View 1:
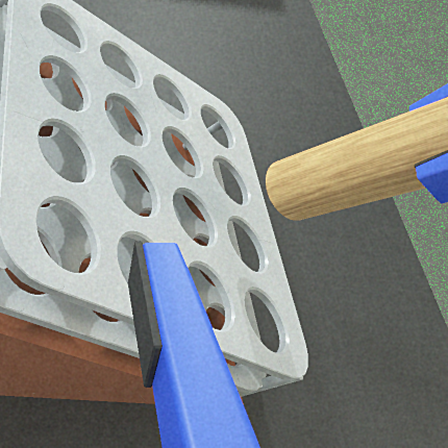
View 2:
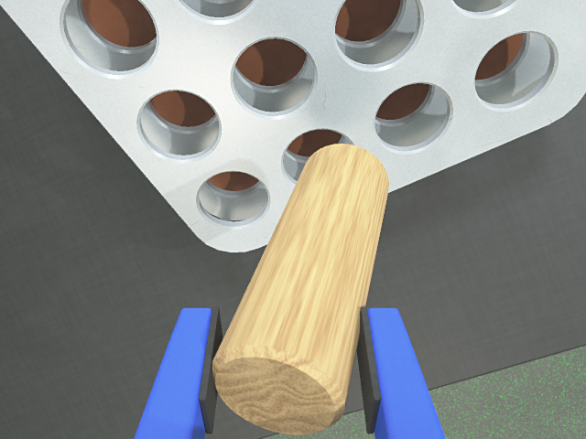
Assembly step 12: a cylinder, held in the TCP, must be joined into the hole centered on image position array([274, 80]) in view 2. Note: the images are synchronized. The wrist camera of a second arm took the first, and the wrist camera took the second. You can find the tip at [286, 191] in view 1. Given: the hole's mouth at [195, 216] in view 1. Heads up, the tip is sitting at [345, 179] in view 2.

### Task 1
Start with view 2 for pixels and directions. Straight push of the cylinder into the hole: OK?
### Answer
No. Tilt the cylinder's back end 19 deg right and 7 deg away from the camera, pivoting on its tip. Move the cylinder 16 mm left and 25 mm towards the camera. Then guide it straight in.
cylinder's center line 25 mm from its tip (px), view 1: [333, 176]
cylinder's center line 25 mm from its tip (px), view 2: [330, 226]
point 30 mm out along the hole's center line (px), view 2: [280, 123]
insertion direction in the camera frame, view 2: [-0.08, -0.63, 0.77]
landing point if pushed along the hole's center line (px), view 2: [331, 131]
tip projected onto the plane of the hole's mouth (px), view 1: [230, 219]
